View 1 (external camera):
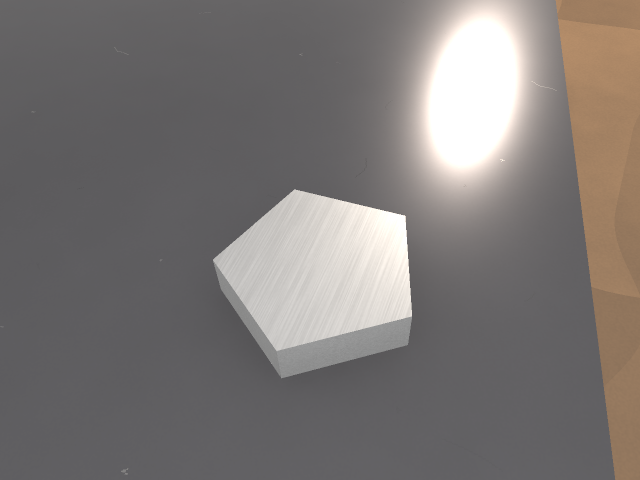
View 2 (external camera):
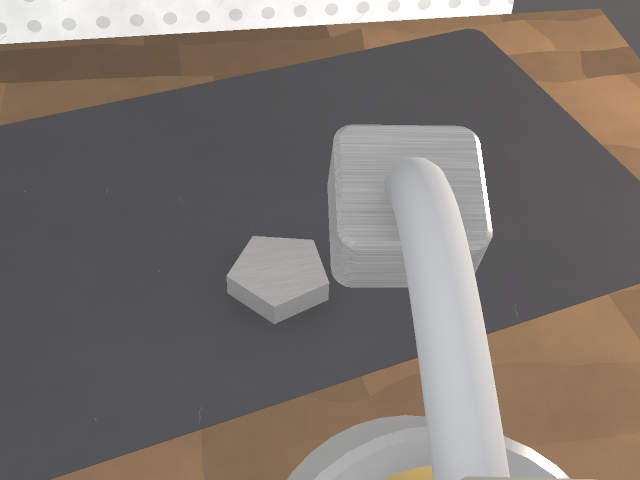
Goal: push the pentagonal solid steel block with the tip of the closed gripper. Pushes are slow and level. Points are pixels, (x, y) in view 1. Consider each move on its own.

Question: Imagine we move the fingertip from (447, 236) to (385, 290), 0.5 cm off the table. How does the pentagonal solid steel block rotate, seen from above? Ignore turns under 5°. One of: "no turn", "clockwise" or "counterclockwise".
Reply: clockwise

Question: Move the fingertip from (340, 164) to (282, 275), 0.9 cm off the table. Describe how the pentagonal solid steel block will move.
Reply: It slides, and turns counterclockwise by about 35° (seen from above).

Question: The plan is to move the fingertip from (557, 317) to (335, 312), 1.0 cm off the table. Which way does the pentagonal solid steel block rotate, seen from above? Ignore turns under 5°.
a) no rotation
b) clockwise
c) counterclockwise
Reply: b

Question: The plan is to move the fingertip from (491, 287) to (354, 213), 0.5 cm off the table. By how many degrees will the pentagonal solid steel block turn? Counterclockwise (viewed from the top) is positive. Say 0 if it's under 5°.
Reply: 35

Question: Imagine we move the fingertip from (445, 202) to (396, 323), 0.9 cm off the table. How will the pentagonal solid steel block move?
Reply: It slides, and turns clockwise by about 15° (seen from above).

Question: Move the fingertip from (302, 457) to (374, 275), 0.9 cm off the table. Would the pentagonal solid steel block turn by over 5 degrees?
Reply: Yes
